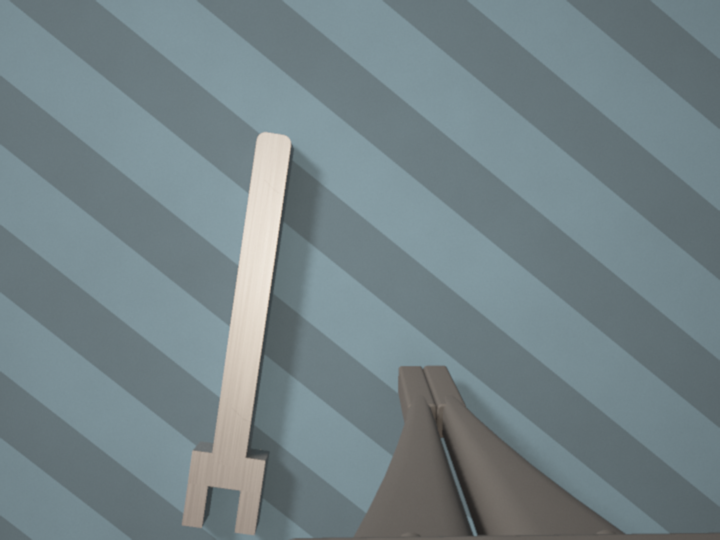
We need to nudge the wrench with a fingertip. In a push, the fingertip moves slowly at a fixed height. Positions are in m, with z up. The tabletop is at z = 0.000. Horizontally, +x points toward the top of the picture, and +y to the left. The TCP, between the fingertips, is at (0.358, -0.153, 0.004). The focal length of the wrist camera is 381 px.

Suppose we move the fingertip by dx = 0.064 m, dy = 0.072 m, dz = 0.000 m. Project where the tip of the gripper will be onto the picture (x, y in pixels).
(241, 218)

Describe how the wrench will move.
It slides, and turns counterclockwise by about 15° (seen from above).
